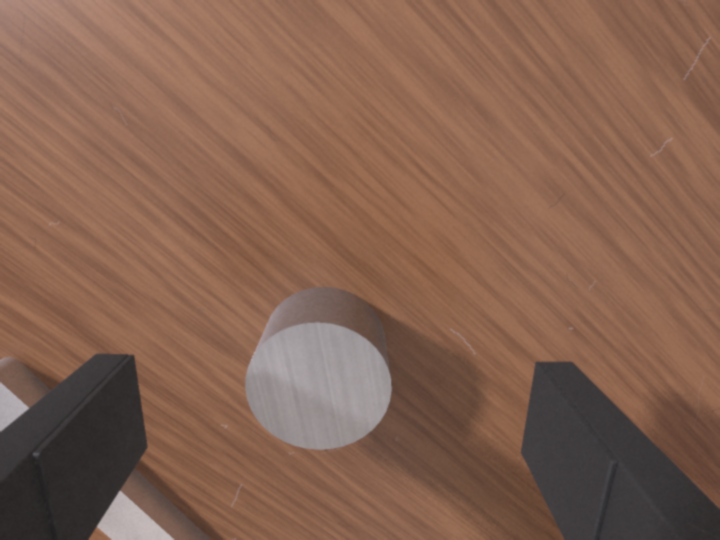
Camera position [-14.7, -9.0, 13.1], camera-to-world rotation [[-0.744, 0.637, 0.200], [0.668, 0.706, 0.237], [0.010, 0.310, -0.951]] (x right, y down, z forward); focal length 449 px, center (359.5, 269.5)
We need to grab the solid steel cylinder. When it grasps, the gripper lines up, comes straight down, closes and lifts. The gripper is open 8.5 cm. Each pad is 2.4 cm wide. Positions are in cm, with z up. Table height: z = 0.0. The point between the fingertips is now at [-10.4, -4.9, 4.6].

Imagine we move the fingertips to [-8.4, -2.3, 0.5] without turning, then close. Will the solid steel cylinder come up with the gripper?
No

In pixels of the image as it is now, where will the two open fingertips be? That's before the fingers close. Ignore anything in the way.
[221, 413] and [479, 417]

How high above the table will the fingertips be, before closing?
0.5 cm

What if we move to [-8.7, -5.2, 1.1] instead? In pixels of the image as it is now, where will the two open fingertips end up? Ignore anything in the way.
[151, 359] and [435, 364]

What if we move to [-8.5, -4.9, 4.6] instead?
[88, 449] and [460, 455]

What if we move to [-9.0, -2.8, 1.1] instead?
[218, 405] and [491, 409]

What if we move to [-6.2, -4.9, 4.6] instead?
[27, 504] and [384, 508]

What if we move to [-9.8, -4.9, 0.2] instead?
[193, 330] and [462, 335]
